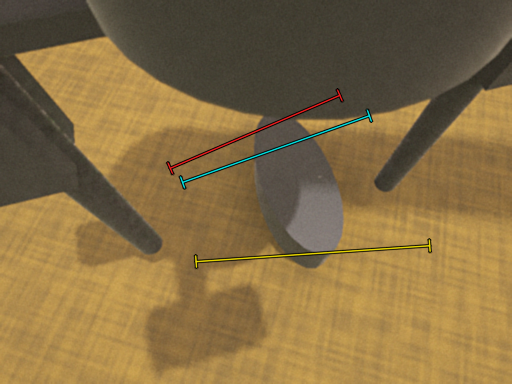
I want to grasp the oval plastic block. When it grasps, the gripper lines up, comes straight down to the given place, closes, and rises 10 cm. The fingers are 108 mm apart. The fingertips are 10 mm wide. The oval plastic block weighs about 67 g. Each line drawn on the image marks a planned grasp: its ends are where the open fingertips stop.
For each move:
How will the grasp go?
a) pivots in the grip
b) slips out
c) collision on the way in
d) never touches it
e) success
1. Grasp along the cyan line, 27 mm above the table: e
